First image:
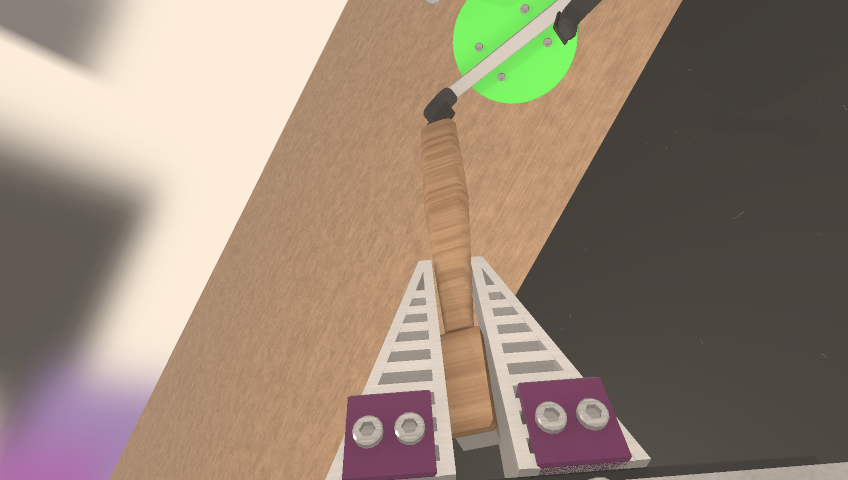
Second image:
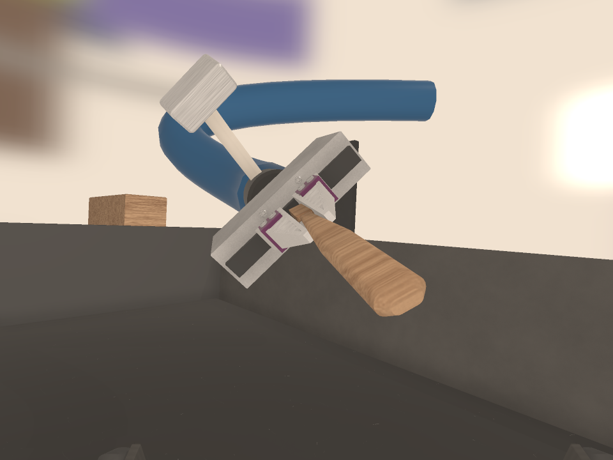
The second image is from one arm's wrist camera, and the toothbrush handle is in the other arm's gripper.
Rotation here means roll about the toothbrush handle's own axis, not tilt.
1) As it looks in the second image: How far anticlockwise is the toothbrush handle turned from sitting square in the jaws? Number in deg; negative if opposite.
-17.2

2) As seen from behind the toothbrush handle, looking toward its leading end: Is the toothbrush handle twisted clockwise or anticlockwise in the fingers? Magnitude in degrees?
17.2 degrees anticlockwise

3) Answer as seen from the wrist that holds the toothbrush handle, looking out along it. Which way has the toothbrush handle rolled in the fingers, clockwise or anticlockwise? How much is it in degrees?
17.2 degrees anticlockwise

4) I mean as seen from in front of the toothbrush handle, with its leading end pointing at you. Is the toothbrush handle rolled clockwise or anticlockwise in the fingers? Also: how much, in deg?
17.2 degrees clockwise
